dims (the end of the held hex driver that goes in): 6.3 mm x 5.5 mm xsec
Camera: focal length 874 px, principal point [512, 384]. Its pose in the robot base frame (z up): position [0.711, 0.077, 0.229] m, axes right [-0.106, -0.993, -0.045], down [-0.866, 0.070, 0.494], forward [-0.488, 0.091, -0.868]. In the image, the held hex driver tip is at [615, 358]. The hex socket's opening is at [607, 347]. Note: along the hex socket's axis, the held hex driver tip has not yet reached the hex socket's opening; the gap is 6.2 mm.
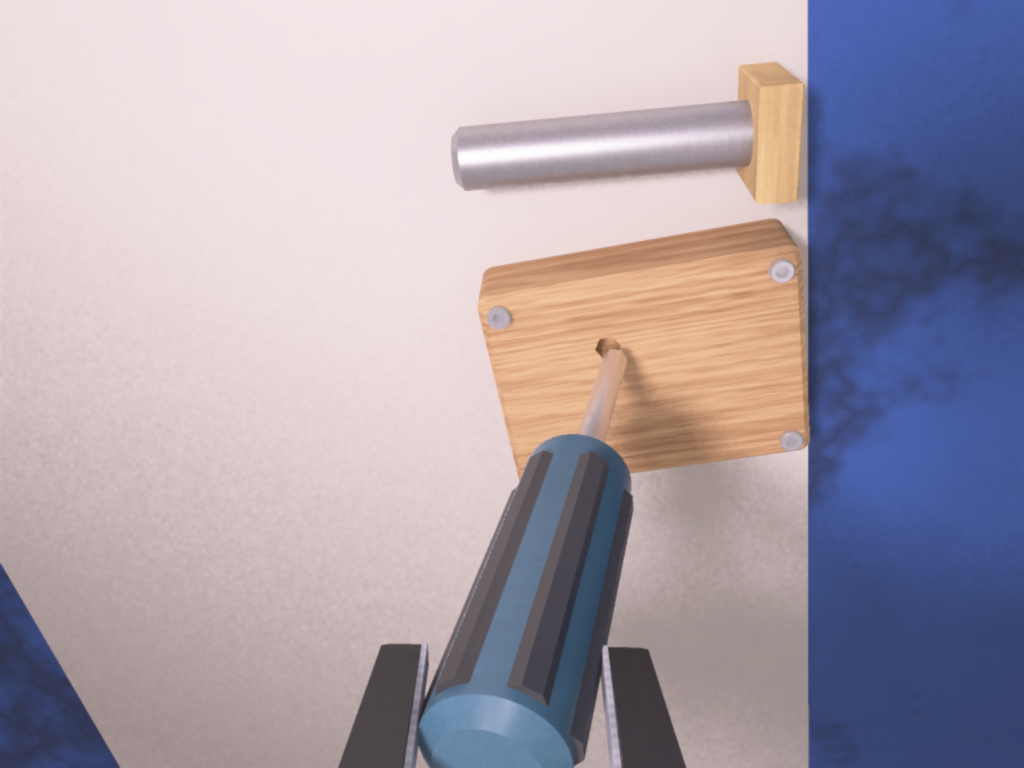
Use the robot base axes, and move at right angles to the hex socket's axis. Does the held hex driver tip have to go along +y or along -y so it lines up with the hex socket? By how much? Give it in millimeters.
1.6 mm +y

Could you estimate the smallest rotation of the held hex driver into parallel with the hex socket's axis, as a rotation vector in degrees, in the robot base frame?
[11, -3, 0]

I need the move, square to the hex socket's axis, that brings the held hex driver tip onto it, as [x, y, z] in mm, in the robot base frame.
[0.1, 1.6, 0.0]

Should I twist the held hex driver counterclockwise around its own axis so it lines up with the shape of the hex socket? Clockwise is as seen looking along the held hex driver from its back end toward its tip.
yes

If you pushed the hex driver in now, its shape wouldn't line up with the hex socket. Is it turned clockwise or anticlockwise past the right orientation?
It's turned clockwise past it.

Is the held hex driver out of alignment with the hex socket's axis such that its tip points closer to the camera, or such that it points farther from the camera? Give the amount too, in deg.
4° farther

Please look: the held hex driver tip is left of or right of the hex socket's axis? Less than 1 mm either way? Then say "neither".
right

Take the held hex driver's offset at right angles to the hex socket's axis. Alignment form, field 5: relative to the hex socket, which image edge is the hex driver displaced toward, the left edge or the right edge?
Right edge

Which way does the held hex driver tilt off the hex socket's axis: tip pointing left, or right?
right

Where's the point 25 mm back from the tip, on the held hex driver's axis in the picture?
[601, 404]

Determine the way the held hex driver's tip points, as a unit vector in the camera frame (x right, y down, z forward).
[0.23, -0.45, 0.86]

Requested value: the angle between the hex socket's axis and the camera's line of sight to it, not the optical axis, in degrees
27

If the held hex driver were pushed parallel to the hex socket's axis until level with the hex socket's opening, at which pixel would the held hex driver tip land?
[613, 347]
